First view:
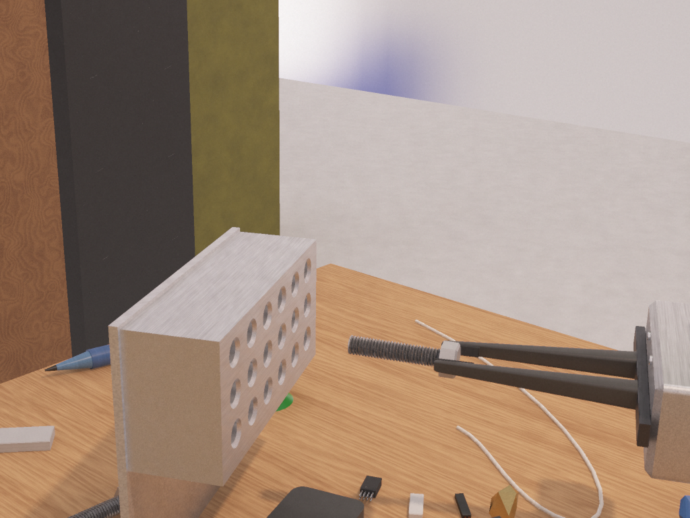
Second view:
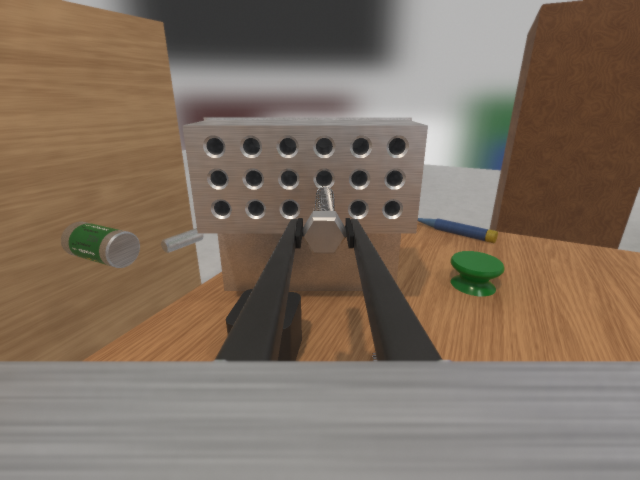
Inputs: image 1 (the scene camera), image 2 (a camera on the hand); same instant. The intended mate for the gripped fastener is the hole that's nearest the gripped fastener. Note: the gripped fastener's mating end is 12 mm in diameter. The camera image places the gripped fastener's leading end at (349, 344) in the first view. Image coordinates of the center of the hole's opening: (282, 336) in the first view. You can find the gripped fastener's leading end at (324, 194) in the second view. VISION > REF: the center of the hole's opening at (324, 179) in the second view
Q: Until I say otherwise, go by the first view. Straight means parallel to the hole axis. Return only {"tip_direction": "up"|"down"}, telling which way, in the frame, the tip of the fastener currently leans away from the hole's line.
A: {"tip_direction": "up"}
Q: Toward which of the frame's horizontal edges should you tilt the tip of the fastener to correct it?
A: Toward the bottom edge
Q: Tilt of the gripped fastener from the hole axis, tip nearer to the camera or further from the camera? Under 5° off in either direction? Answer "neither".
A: neither
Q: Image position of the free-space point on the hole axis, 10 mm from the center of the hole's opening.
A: (297, 337)
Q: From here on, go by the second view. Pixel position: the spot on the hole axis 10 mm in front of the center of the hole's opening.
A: (324, 182)
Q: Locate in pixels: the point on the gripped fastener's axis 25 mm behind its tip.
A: (324, 207)
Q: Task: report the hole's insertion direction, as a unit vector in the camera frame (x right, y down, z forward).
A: [0.00, -0.36, 0.93]
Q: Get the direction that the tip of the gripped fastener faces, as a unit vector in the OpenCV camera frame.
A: [0.02, -0.39, 0.92]
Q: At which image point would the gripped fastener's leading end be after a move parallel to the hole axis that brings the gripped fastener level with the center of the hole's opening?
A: (324, 179)
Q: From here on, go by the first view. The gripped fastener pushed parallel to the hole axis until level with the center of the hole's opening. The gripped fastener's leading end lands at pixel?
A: (282, 336)
